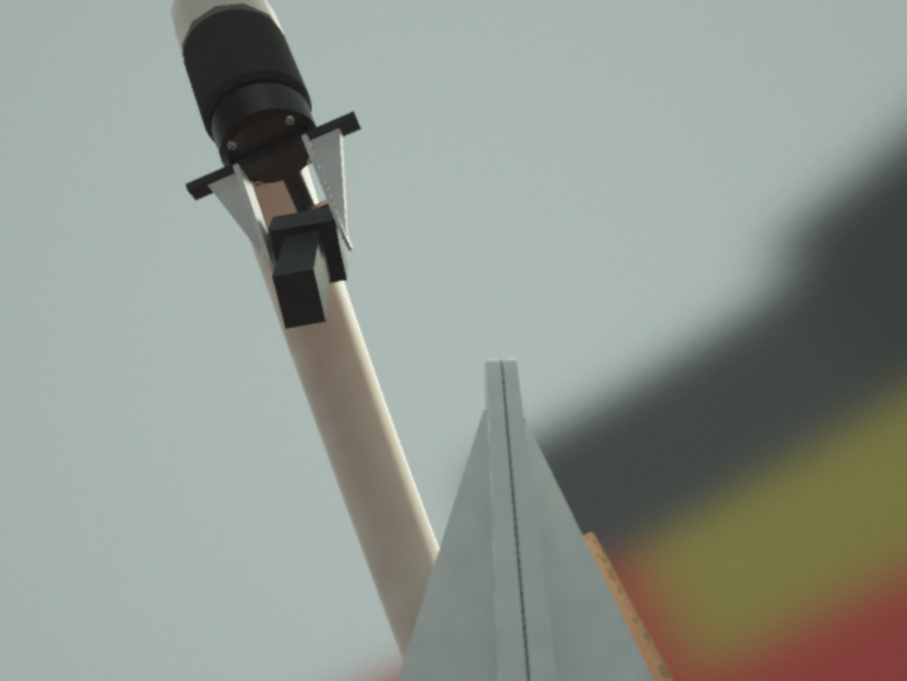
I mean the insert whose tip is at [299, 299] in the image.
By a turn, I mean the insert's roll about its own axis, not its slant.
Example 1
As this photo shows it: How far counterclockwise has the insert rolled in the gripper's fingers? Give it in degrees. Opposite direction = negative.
-13.1
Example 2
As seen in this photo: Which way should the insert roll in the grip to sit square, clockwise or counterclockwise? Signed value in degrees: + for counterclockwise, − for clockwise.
+13.1
